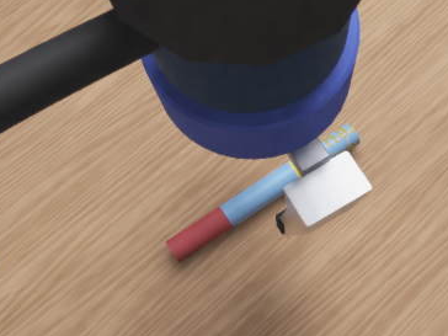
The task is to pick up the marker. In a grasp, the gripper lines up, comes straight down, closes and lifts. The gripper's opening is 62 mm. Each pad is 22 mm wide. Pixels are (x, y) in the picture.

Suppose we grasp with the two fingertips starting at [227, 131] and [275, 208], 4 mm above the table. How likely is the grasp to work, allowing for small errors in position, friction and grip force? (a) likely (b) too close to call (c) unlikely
a
